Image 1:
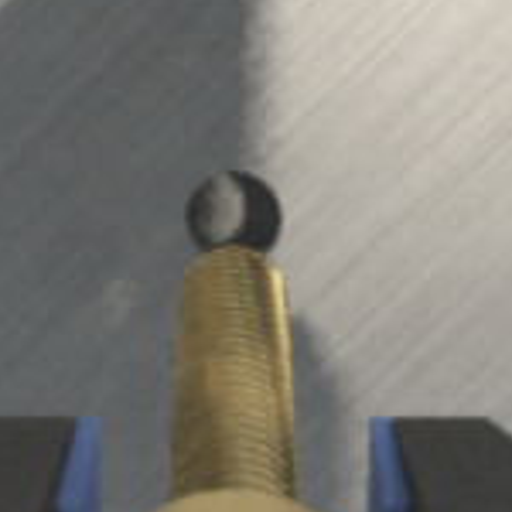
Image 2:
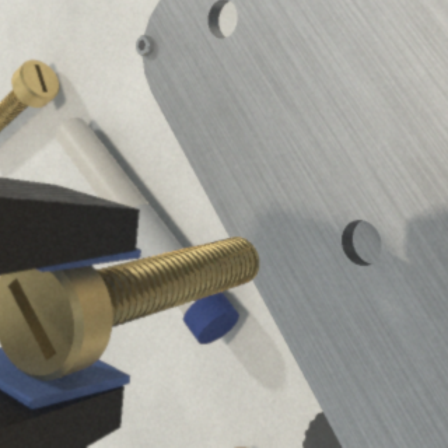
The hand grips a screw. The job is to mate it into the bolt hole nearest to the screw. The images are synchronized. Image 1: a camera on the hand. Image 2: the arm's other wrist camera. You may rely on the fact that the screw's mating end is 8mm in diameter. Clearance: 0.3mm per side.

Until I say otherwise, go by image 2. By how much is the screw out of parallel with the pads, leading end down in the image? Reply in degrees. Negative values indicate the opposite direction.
0

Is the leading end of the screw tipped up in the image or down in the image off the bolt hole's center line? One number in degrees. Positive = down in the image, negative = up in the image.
-4

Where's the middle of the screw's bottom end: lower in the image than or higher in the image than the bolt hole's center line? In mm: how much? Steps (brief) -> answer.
Leading end at (239,260), bolt hole at (361,242)
Gap along the axis ≈ 33.6 mm
Pushed straight in, it lands at (361,242)
Its miss has a component of 0.1 px up in the image
Scale that way ≈ 5.49 px/mm
Offset = 0.1 / 5.49 = 0.0 mm
So: 0.0 mm

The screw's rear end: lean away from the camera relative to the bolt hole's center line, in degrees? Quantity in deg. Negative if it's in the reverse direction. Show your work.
Leading end at (239,260)
30 mm back along its center line: (129,291)
If it were straight, that would be at (97,280)
The difference has a component of 26.3 px toward the camera
At about 4.58 px/mm, that's 26.3 / 4.58 = 5.7 mm
Its rear end leans asin(5.7 / 30) = 11° that way, so its leading end points away from the camera
So: -11
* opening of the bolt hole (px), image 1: (233,219)
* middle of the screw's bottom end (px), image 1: (232,295)
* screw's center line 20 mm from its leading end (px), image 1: (233,418)
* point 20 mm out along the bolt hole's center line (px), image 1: (233,261)
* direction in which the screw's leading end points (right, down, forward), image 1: [0.00, -0.40, 0.92]
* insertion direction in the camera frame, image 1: [0.00, -0.20, 0.98]
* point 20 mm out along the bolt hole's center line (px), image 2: (292,252)
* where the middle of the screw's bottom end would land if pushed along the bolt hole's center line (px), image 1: (233,219)
